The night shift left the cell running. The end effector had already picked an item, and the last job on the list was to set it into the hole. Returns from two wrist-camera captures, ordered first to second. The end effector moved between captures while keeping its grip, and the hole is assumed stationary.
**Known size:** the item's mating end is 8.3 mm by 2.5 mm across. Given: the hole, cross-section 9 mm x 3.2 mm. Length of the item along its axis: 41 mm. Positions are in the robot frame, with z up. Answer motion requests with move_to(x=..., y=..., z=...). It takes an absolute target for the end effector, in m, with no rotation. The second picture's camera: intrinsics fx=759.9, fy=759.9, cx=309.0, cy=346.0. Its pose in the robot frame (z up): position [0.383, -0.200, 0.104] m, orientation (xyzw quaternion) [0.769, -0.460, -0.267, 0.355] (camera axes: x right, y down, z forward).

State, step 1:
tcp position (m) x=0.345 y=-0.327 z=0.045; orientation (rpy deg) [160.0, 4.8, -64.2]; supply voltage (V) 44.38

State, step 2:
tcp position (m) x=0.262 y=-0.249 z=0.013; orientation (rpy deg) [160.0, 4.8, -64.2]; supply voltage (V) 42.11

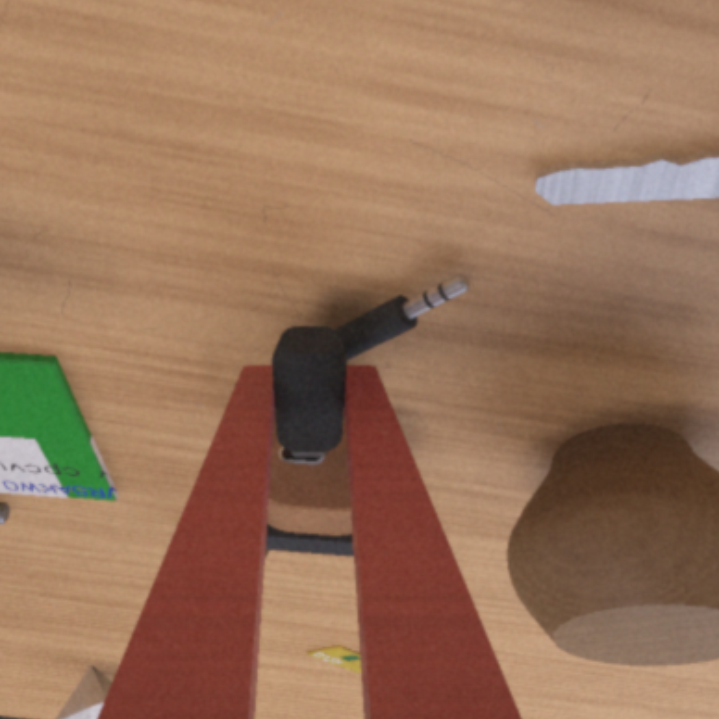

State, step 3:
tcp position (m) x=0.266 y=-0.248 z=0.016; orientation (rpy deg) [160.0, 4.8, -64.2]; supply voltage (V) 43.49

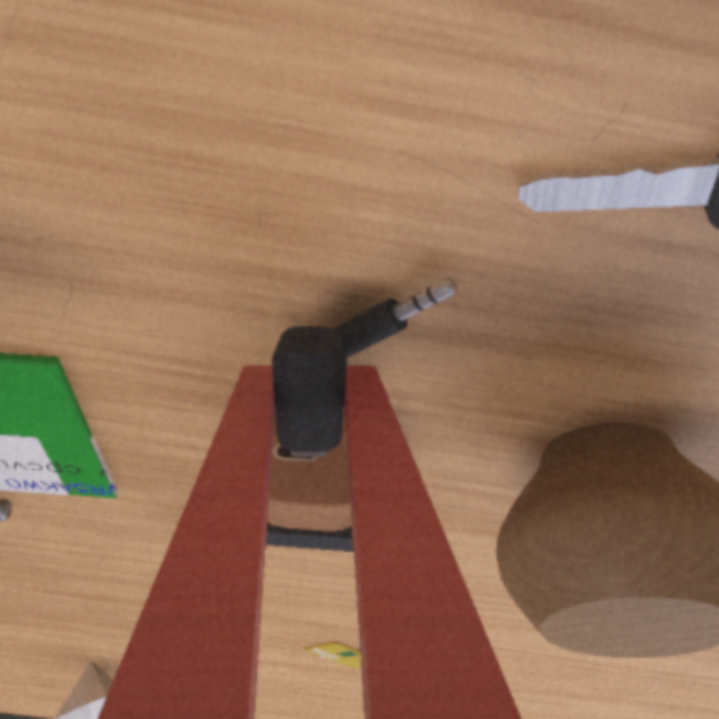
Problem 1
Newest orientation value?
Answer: [160.0, 4.8, -64.2]
